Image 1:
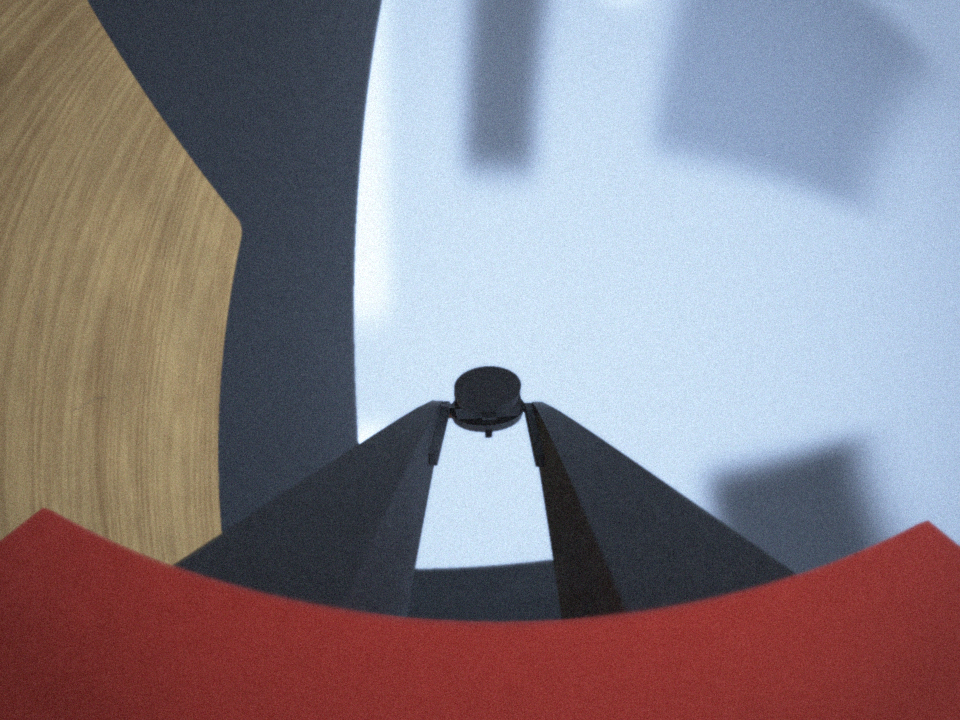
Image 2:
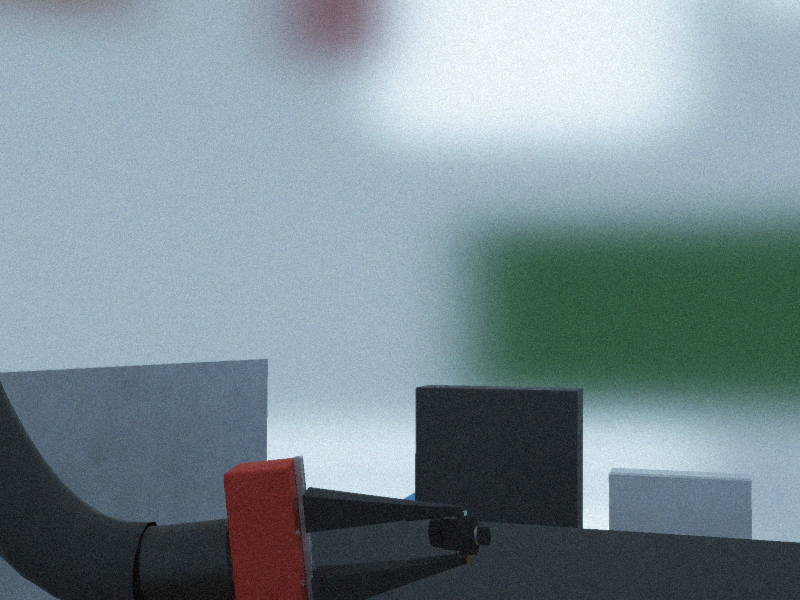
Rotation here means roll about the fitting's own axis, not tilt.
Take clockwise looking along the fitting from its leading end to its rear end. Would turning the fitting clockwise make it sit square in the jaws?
no
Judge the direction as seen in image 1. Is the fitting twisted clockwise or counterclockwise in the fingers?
counterclockwise
